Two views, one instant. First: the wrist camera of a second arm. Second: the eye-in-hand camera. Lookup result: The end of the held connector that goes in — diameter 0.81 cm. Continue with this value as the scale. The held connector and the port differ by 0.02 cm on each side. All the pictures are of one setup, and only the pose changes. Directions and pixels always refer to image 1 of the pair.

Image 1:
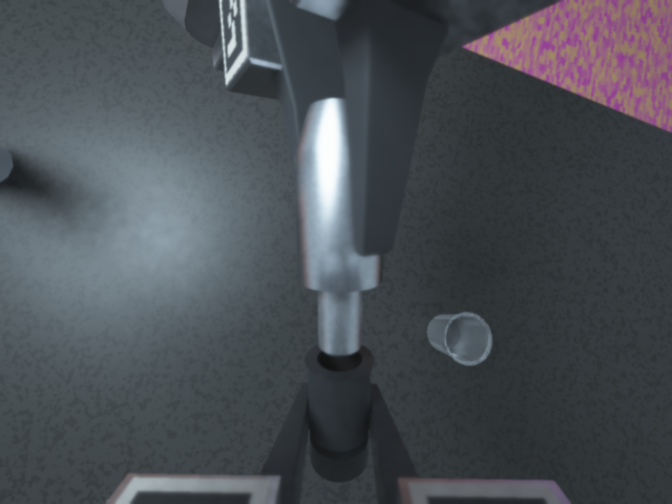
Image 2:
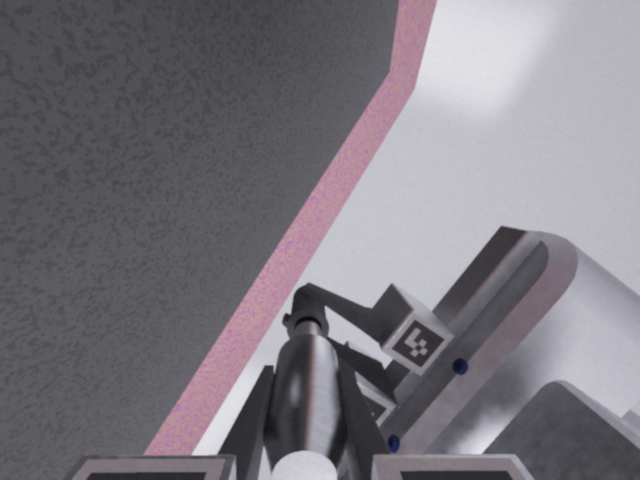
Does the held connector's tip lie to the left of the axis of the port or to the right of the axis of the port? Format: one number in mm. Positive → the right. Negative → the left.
0.1

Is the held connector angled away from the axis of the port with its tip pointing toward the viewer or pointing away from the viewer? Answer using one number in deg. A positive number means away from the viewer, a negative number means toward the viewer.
-0.4

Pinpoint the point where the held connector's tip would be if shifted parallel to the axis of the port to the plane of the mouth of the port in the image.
(339, 357)

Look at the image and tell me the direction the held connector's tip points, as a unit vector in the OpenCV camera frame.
[0.00, 0.98, 0.21]

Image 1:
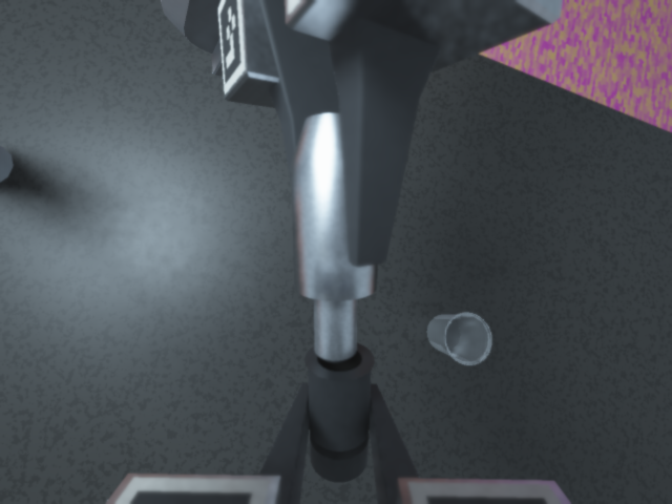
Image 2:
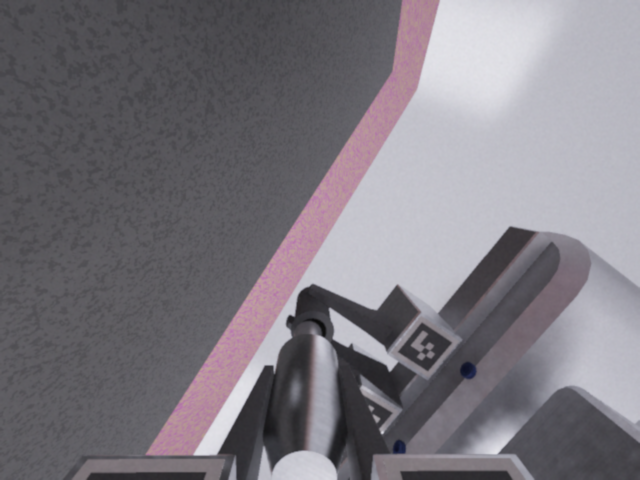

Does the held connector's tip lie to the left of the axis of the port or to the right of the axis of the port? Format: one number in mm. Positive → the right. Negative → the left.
-0.8

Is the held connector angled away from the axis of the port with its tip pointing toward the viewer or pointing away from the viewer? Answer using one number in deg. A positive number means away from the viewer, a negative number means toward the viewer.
0.0

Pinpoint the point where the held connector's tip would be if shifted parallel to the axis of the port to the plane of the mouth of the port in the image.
(335, 354)

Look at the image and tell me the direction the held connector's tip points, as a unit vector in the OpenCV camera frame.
[0.00, 0.98, 0.22]

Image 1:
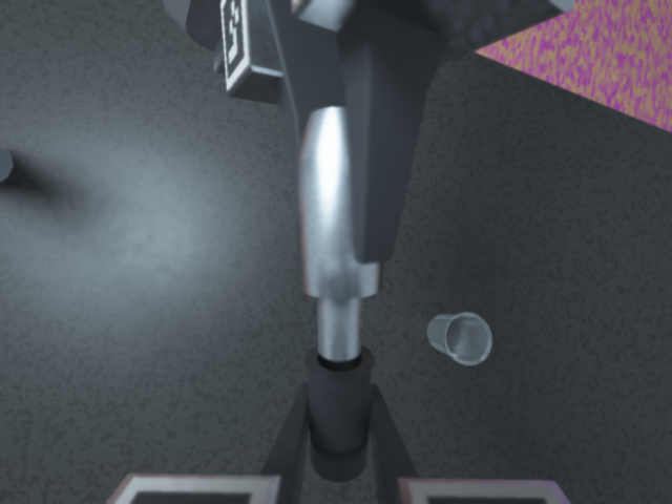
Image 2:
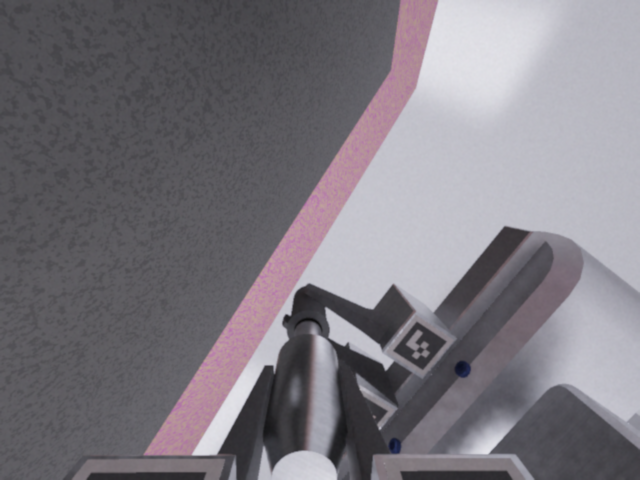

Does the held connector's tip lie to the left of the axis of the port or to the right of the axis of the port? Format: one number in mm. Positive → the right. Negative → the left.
0.0

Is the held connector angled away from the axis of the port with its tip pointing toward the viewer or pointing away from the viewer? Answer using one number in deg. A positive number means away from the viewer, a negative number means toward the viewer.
-0.3

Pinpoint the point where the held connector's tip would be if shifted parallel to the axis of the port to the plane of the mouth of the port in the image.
(339, 357)

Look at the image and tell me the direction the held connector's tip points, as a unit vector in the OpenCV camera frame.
[0.00, 0.98, 0.21]

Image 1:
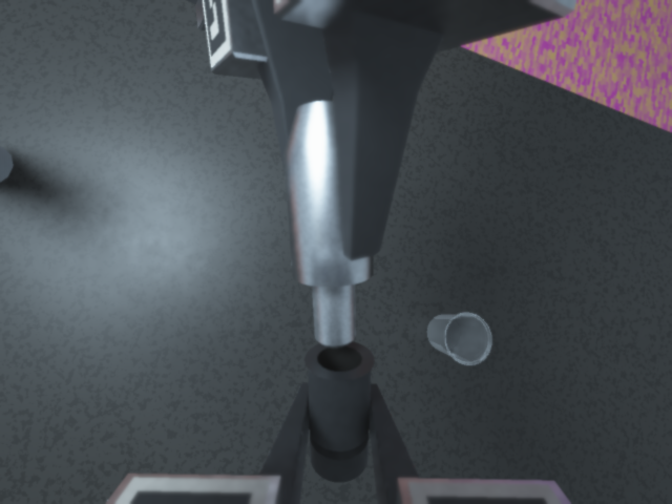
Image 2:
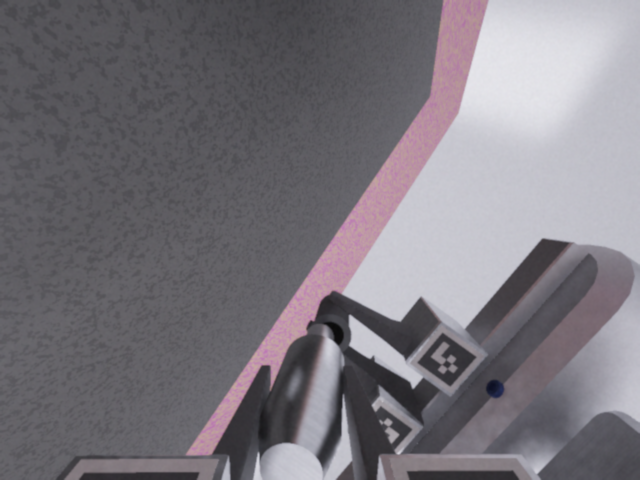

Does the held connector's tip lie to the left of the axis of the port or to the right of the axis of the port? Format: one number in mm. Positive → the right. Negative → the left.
-0.8

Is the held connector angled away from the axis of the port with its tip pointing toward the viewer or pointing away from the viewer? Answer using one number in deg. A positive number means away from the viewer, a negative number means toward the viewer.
1.1

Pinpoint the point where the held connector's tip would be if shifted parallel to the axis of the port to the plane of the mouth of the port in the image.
(335, 349)

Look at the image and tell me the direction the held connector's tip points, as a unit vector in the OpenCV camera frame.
[0.03, 0.97, 0.24]
